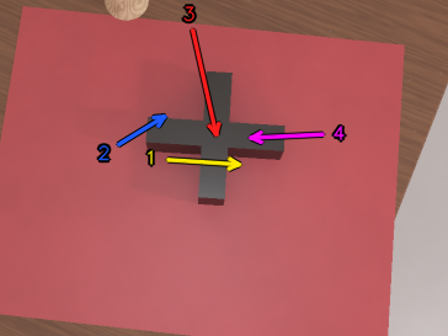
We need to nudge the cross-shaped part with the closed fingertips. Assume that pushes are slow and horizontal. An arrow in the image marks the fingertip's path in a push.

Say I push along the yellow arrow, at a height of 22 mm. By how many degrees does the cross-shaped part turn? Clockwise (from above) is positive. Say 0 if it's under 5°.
-32

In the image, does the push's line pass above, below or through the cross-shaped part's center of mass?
Below it

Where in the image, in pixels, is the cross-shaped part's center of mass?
(215, 138)

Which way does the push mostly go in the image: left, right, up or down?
right

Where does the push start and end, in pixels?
From (168, 159) to (239, 164)
